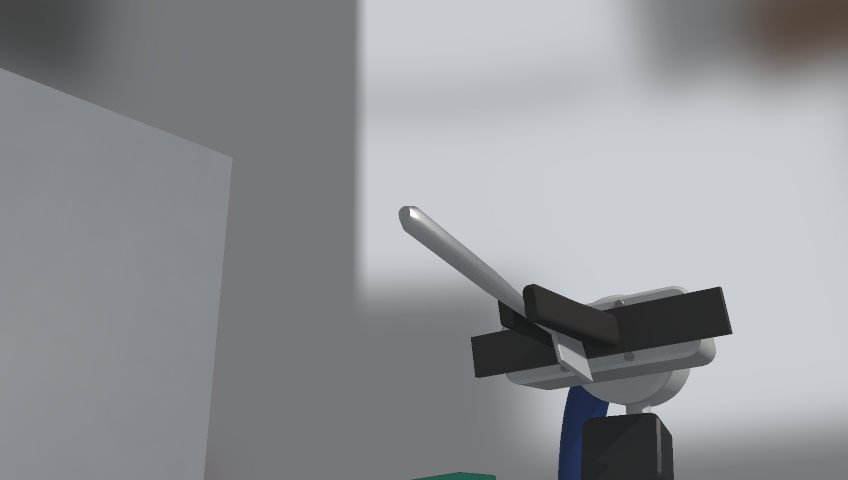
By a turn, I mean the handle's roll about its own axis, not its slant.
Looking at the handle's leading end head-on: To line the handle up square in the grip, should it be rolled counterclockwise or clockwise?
Clockwise
